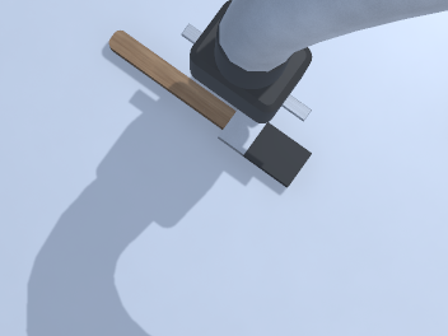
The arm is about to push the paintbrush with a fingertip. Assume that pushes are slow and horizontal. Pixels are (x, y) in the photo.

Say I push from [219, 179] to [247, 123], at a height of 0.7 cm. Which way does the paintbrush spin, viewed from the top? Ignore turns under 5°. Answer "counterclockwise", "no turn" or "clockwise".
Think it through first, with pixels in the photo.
In the photo, it goes mostly up.
The center of mass is at [219, 113].
The push's line passes right of the center of mass.
Pushing up, right of the center of mass, turns it counterclockwise.
Answer: counterclockwise
